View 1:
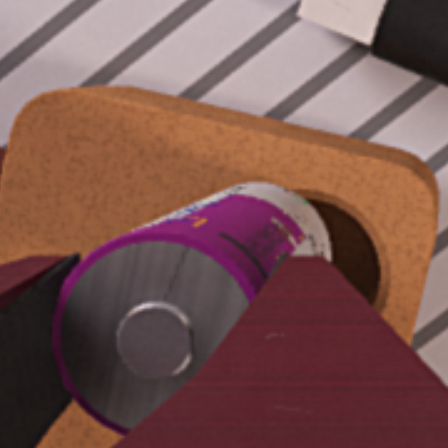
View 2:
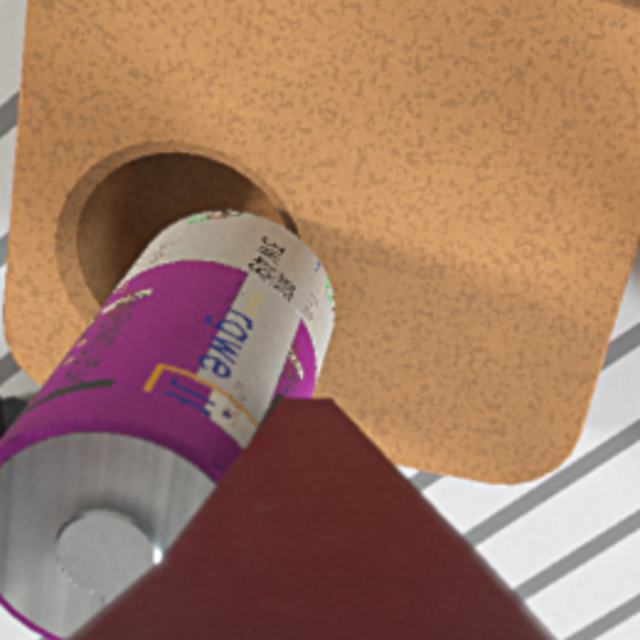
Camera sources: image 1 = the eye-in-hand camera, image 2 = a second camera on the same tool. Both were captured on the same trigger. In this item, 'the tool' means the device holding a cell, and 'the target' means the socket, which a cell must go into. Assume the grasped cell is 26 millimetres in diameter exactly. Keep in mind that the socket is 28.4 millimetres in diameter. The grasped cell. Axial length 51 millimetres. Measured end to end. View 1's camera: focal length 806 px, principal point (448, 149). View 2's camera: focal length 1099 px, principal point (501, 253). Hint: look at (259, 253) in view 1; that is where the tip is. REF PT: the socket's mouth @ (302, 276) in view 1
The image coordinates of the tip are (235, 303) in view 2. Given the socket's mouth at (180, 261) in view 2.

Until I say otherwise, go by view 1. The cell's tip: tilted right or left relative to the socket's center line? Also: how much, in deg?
Right, 0.4 deg
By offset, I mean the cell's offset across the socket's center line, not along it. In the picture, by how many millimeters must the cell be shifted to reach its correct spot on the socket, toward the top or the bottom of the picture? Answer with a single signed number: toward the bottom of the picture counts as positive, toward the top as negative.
+4.9 mm
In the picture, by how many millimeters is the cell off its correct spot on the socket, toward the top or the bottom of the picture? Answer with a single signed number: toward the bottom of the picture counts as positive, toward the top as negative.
-4.9 mm
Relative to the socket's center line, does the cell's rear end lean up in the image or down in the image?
Up
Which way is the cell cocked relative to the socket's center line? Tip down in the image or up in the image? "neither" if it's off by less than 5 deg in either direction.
neither
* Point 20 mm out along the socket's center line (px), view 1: (280, 308)
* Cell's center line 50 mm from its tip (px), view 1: (158, 338)
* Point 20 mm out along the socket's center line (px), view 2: (132, 325)
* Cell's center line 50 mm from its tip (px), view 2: (111, 547)
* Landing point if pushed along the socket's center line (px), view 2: (239, 295)
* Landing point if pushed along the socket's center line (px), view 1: (262, 250)
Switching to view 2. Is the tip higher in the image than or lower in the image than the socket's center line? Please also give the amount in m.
Lower, 0.0049 m
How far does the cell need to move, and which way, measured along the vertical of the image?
4.9 mm toward the top
